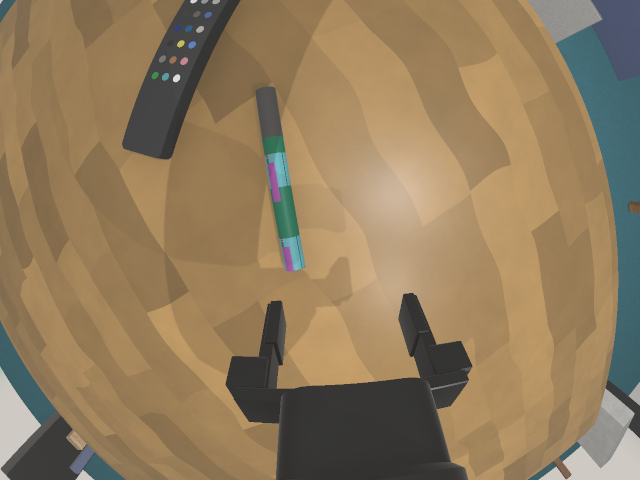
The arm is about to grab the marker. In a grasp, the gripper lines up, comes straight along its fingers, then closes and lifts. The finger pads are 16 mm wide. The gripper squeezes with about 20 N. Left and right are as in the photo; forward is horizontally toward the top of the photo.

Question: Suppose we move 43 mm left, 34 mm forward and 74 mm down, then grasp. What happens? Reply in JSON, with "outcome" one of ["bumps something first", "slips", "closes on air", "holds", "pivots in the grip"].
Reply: {"outcome": "holds"}

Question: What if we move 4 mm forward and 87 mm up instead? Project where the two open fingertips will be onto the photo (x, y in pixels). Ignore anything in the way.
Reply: [244, 447] and [485, 421]

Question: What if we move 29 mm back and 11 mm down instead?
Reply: [289, 347] and [390, 341]

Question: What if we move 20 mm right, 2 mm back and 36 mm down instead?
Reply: [321, 291] and [412, 285]

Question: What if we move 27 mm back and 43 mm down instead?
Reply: [293, 320] and [379, 315]

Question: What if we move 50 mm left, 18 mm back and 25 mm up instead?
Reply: [183, 360] and [303, 366]

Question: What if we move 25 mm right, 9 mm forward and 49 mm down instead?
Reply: [329, 270] and [415, 265]

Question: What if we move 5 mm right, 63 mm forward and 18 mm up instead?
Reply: [286, 189] and [431, 185]

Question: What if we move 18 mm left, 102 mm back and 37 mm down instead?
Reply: [274, 402] and [350, 400]
